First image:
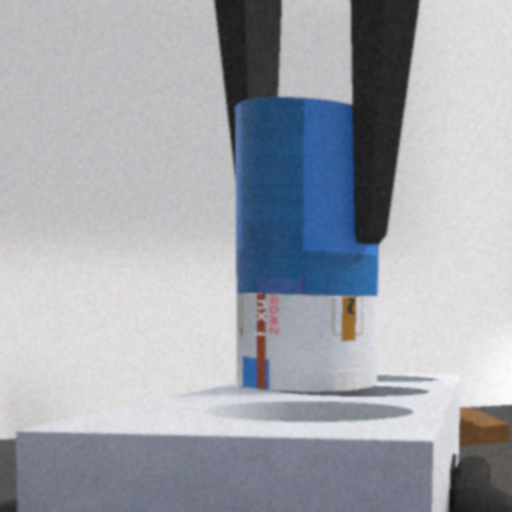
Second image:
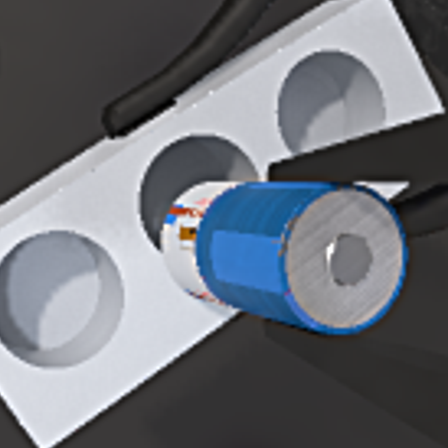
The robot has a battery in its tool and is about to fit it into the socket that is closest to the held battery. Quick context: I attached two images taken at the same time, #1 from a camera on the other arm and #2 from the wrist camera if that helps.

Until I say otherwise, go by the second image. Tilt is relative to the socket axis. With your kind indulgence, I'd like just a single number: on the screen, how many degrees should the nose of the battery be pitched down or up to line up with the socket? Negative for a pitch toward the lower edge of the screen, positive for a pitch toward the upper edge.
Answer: +2°
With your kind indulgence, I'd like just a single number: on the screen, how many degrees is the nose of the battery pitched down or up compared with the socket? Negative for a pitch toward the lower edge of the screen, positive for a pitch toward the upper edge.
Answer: -2°
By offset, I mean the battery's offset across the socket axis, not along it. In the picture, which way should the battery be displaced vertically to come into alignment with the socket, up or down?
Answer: Up
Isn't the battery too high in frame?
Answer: No
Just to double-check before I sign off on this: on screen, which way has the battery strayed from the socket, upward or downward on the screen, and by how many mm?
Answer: Downward, 7.9 mm
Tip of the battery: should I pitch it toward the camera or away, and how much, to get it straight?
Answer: Away, 2°
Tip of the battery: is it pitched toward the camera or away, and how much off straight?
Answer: Toward, 2°
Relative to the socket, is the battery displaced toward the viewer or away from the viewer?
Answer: Away from the viewer
